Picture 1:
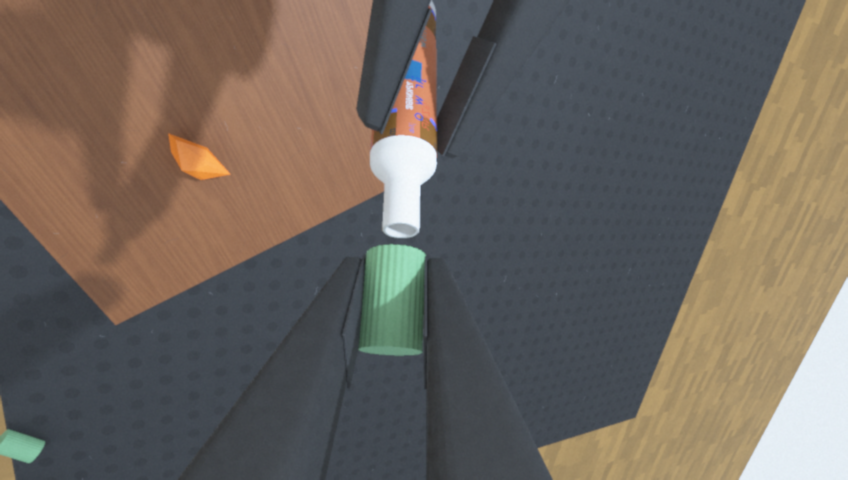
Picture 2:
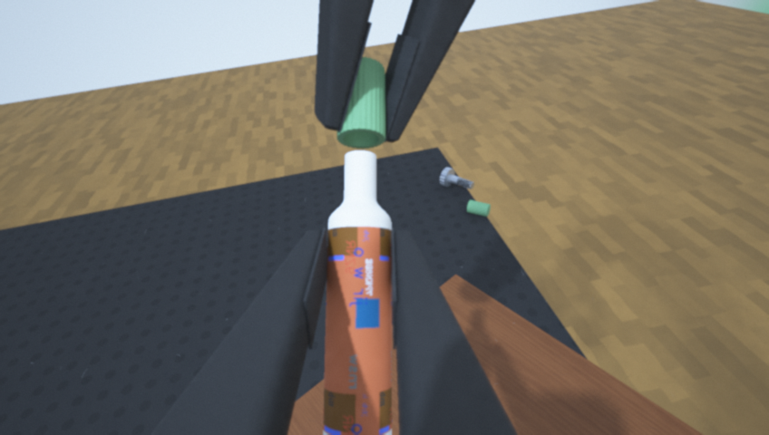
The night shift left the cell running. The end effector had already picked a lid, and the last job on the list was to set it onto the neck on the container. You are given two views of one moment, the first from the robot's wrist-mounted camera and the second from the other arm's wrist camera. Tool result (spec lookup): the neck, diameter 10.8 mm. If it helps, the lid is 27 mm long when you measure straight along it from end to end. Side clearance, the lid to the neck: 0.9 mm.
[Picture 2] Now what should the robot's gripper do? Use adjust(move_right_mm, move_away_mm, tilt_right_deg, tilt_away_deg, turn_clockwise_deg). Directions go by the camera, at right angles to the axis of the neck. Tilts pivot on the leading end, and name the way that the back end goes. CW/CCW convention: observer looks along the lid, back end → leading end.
adjust(-0.1, -2.3, 0, -3, 0)
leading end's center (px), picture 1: (396, 255)
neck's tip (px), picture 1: (400, 230)
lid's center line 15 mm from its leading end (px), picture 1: (393, 305)
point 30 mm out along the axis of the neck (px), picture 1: (397, 332)
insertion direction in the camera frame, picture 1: [0.01, -0.91, 0.42]
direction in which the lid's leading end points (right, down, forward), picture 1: [0.04, -0.93, 0.37]
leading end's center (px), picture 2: (361, 139)
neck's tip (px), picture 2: (360, 155)
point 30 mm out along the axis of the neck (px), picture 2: (361, 76)
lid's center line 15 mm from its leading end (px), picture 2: (361, 101)
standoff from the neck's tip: 7.0 mm
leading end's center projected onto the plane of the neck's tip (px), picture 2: (360, 158)
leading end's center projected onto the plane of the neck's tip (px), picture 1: (397, 233)
